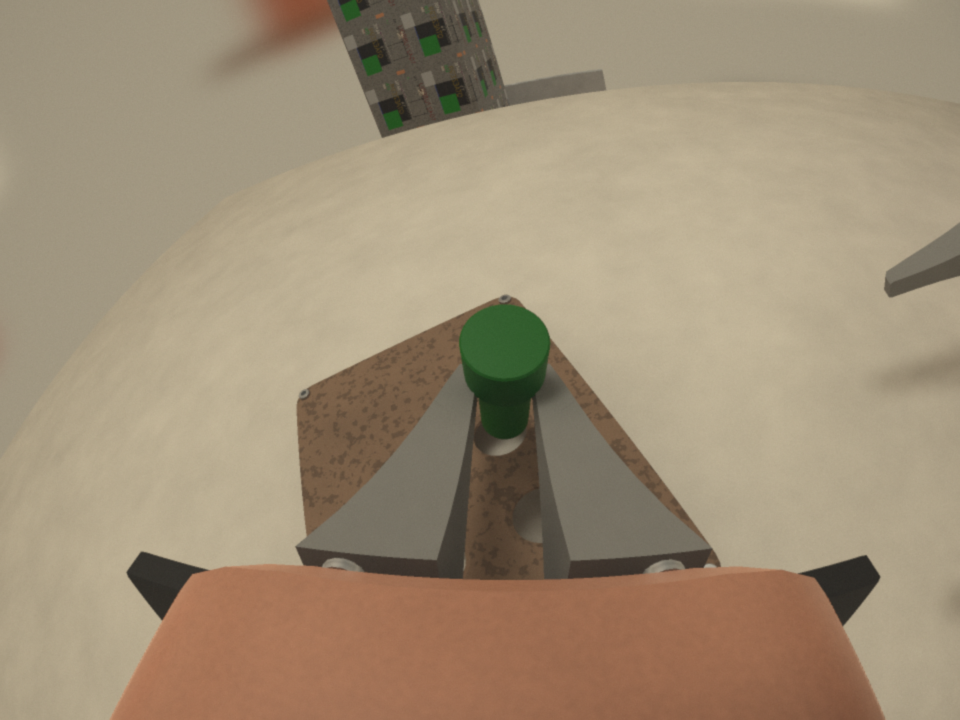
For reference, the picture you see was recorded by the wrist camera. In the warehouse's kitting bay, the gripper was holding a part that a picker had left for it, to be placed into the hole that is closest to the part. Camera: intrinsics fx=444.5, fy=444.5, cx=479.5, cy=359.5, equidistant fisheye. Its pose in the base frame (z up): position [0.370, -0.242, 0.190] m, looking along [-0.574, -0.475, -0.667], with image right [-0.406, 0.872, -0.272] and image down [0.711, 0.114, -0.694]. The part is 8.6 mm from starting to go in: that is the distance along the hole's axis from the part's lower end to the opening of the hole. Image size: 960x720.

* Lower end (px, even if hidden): (504, 418)
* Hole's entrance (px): (498, 430)
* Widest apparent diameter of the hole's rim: 55 px
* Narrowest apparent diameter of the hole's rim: 43 px
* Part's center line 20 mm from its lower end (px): (504, 392)
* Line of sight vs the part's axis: 23°
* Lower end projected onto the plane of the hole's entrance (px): (510, 433)

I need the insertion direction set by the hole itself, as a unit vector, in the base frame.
[0.00, 0.00, -1.00]

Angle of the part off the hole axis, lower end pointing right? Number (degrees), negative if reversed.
-8

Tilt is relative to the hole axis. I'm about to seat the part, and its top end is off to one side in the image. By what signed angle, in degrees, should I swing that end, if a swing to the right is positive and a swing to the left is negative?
-8°

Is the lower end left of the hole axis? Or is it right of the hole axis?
Right

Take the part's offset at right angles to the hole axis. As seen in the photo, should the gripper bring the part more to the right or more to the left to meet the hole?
It should bring it more to the left.

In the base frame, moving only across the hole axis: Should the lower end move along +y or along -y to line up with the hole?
-y

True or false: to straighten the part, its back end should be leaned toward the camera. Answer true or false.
false

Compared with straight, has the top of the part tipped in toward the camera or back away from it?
It has tipped 19 degrees in toward the camera.

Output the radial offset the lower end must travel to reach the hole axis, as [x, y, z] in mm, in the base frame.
[-0.4, -4.7, 0.0]

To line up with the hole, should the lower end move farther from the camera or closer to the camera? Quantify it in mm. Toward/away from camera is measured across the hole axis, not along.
3 mm farther

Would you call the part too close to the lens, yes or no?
Yes
